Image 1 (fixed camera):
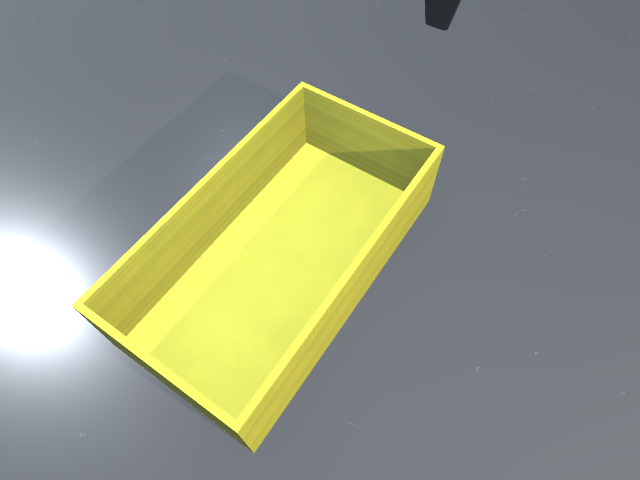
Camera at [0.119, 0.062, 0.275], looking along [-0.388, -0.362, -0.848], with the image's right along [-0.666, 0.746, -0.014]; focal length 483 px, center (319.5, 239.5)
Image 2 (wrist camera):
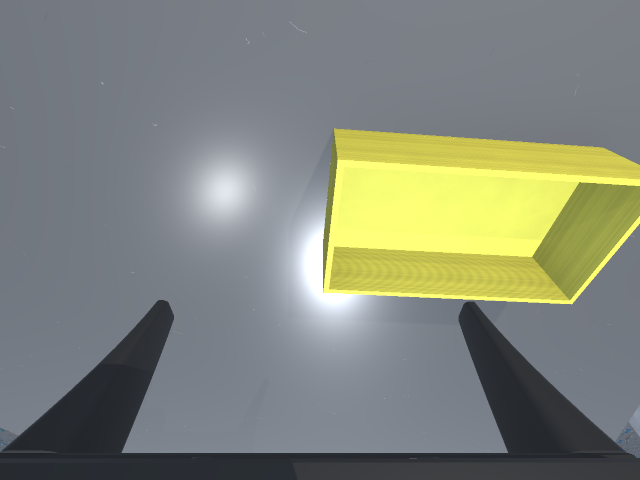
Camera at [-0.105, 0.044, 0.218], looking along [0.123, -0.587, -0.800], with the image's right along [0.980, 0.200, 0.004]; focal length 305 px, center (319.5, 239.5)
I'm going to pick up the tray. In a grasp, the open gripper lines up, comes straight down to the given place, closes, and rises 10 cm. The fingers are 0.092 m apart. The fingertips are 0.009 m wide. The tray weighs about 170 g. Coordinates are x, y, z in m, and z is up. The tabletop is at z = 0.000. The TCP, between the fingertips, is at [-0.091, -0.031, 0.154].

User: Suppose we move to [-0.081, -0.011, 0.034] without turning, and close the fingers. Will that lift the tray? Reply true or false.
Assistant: false
